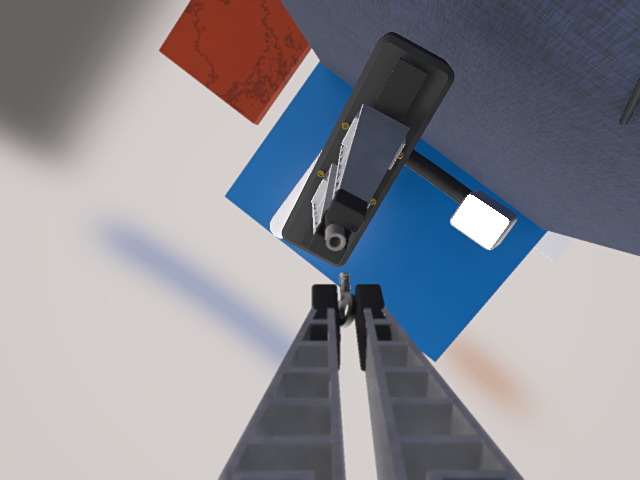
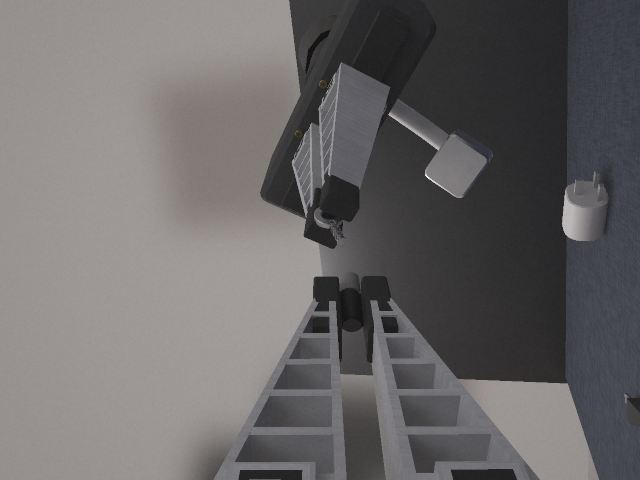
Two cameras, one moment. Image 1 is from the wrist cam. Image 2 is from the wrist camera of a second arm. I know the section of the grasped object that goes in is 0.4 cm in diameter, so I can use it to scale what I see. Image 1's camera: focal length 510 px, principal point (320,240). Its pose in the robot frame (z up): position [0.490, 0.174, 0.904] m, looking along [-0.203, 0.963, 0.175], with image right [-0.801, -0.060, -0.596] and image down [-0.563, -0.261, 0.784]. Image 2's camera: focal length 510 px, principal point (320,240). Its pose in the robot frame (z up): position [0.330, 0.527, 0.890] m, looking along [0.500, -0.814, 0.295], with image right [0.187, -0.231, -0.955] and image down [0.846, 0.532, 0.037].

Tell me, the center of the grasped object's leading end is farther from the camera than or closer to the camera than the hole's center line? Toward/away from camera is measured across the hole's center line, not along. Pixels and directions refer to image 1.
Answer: Farther
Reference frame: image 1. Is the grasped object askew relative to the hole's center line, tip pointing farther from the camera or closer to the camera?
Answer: Closer
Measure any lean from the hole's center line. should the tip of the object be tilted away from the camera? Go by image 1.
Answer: yes
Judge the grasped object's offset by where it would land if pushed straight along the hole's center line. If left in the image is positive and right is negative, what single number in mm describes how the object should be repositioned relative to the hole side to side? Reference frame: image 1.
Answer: +2.4 mm
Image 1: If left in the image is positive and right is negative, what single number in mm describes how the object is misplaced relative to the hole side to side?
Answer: -2.4 mm
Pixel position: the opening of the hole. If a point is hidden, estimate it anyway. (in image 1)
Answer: (335,242)
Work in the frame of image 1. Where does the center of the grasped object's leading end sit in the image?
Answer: (344,275)
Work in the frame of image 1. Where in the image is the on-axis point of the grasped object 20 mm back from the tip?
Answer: (346,320)
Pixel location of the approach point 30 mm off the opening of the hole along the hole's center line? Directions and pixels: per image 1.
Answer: (338,282)
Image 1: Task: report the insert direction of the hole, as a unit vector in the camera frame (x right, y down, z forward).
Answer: [-0.01, -0.48, 0.88]
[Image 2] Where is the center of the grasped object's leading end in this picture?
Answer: (341,241)
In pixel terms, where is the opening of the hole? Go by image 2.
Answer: (348,279)
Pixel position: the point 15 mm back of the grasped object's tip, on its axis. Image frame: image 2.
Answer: (329,217)
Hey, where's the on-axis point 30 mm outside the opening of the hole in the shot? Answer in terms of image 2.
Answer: (345,234)
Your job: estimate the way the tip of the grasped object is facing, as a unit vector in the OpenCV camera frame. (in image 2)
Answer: [0.32, 0.68, -0.66]
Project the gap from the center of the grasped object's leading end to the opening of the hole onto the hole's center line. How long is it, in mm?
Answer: 19.1 mm
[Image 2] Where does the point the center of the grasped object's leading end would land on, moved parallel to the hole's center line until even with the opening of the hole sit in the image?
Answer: (343,271)
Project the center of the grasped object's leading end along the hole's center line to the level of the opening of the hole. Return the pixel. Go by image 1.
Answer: (342,250)
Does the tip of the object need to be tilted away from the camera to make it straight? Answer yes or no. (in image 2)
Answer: no
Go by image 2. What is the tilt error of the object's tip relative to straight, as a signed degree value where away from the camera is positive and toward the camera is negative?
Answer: +11°
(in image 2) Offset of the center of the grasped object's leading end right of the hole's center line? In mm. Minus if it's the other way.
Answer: -1.9
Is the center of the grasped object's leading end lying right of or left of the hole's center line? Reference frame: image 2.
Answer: Left
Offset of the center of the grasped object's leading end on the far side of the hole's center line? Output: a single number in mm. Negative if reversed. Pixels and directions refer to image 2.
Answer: -4.3
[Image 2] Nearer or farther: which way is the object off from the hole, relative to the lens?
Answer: Nearer
